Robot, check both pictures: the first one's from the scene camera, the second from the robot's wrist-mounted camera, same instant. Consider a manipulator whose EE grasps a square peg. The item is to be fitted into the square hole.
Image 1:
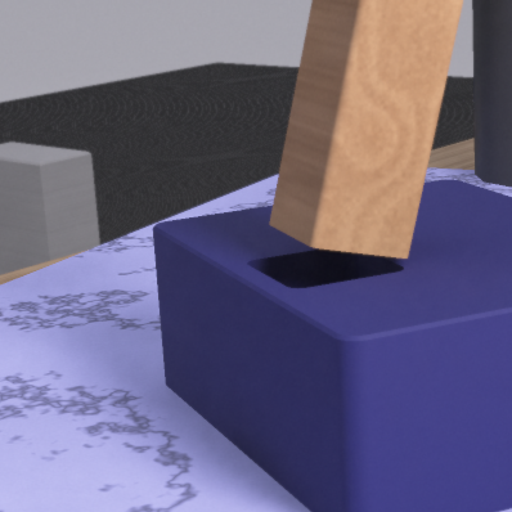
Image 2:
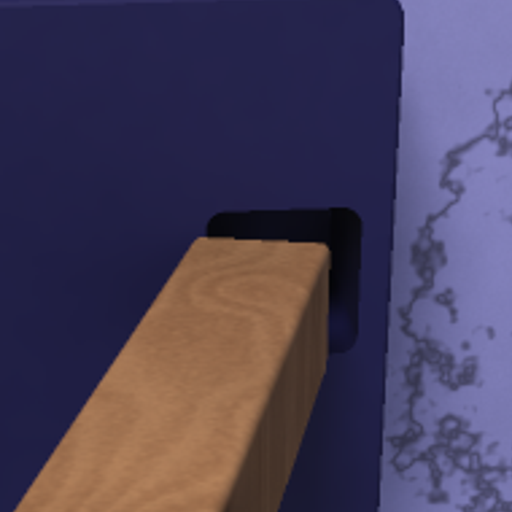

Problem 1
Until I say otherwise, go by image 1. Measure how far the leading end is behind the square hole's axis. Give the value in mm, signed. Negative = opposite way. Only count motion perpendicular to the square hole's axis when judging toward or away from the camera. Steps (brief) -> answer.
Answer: Image 1: leading end at [337, 241], square hole at [324, 265]
Image 2: leading end at [260, 306], square hole at [283, 284]
Let g be the gap along the axis, d the offset away from image 1's camera, and s the offset to the right in image 1
s ≈ 2.9 mm
In image 1 it looks 4.8 mm out along the axis: 0.97 g + 0.26 d = 4.8
In image 2 it looks -4.5 mm across the axis (right is positive): -0.65 d - 0.76 s = -4.5
Solving: g = 4.0 mm, d = 3.5 mm
Final answer: +3.5
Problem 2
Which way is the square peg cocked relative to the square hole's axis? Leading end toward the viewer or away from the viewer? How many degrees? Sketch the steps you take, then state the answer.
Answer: If it were straight, the square peg would be seen about 76° from end-on
It's seen about 81° from end-on
Its tail end leans 81 - 76 = 5° away from the viewer, so its leading end points toward the viewer
Final answer: Toward, 5°
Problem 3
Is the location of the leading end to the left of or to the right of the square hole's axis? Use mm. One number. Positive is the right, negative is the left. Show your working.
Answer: Leading end at [337, 241], square hole at [324, 265]
Gap along the axis ≈ 4.0 mm
Pushed straight in, it lands at [338, 260]
Its miss has a component of 14.2 px to the right
Scale that way ≈ 4.96 px/mm
Offset = 14.2 / 4.96 = 2.9 mm
Final answer: +2.9
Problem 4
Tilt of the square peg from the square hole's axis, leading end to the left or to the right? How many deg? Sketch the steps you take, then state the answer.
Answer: Leading end at [337, 241]
30 mm back along its center line: [367, 93]
If it were straight, that would be at [331, 91]
The difference has a component of 36.5 px to the right
At about 5.11 px/mm, that's 36.5 / 5.11 = 7.1 mm
Its tail end leans asin(7.1 / 30) = 14° that way, so its leading end points to the left
Final answer: Left, 14°
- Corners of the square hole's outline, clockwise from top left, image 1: [242, 261], [352, 243], [409, 269], [293, 290]
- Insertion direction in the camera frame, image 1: [0.05, 0.95, 0.31]
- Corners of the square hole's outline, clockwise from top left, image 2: [205, 212], [362, 207], [357, 352], [207, 358]
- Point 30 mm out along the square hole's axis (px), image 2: [304, 358]
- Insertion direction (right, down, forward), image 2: [-0.05, -0.51, 0.86]
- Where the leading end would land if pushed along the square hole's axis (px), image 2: [258, 297]
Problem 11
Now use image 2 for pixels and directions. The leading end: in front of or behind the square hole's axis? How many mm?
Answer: Behind, 1.0 mm
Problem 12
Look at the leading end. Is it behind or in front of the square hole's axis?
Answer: Behind
